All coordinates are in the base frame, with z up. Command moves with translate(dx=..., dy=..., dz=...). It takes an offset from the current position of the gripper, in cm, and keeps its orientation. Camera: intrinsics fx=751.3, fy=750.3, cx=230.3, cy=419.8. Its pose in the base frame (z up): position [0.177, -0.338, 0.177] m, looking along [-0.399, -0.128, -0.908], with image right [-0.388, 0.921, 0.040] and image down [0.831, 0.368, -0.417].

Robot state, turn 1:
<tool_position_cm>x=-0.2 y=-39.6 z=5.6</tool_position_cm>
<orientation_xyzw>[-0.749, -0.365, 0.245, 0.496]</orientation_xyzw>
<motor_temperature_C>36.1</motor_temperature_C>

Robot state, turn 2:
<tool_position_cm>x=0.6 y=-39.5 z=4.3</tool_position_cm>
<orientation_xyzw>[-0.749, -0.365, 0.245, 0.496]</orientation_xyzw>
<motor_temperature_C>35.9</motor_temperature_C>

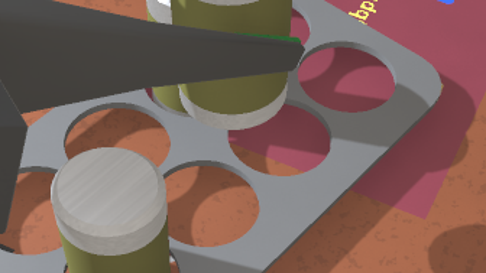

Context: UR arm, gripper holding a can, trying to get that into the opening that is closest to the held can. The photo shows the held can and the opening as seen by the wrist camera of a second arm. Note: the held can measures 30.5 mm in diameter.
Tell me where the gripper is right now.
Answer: x=0.6 y=-39.5 z=4.3

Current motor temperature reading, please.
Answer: 35.9 C

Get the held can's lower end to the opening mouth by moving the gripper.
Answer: translate(dx=0.8, dy=-0.5, dz=-3.9)
